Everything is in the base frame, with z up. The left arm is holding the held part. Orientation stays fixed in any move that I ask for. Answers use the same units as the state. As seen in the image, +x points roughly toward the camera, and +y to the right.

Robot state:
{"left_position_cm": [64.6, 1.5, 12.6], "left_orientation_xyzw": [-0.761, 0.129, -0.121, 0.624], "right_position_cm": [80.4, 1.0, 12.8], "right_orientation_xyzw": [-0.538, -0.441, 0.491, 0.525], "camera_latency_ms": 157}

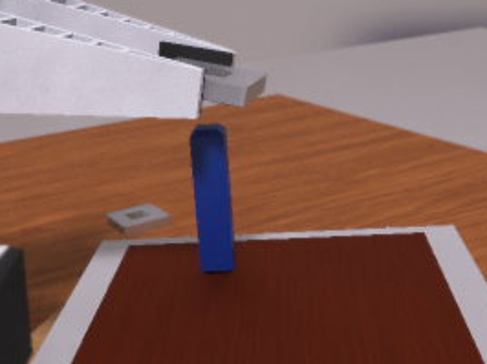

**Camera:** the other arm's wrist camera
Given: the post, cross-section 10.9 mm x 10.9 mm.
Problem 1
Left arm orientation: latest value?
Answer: [-0.761, 0.129, -0.121, 0.624]
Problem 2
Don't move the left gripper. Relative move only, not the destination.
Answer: [0.0, 0.0, 0.0]
